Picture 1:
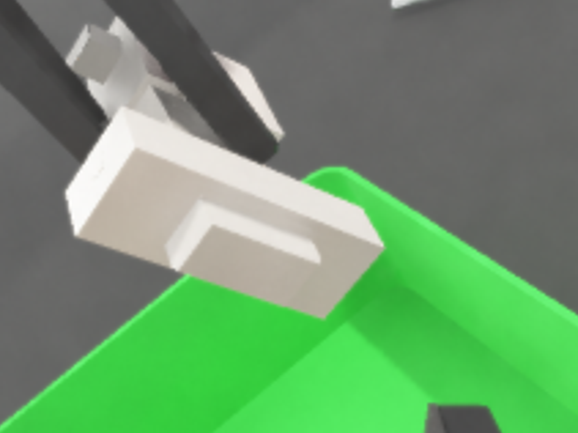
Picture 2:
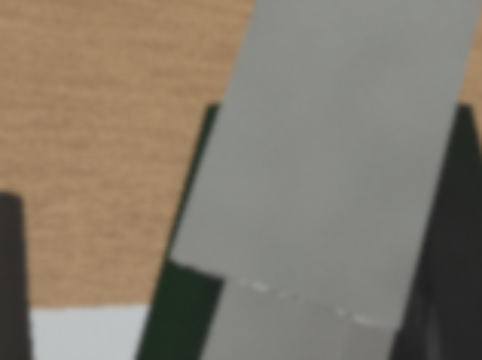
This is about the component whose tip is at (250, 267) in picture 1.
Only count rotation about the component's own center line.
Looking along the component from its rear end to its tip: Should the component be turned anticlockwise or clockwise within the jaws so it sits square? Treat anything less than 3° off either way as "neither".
anticlockwise
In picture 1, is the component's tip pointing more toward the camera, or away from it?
toward
